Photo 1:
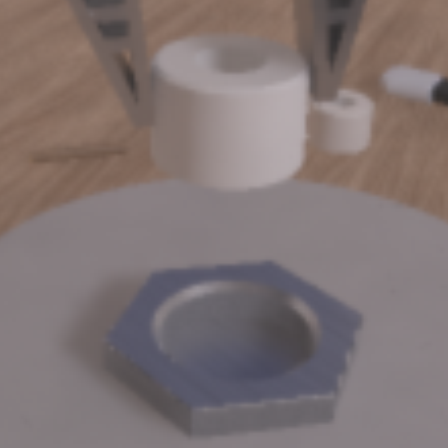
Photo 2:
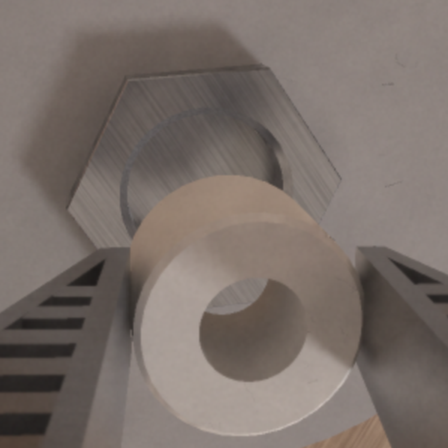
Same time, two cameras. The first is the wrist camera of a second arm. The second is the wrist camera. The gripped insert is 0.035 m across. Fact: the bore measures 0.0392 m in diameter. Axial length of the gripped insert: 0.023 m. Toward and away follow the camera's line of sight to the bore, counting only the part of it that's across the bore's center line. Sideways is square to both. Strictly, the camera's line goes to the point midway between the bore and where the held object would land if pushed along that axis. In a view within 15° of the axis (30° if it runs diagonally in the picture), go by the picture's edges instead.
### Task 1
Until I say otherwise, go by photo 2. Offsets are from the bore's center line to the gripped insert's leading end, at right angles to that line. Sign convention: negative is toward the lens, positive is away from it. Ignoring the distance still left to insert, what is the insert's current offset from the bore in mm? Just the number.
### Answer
-2.4
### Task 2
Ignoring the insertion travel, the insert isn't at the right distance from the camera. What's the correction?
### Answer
Move it farther from the camera.
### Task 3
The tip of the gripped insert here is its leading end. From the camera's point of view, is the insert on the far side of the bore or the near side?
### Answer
The near side
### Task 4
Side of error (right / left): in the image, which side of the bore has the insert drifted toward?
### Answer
Left
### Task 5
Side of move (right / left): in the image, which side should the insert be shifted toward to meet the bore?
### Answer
Right
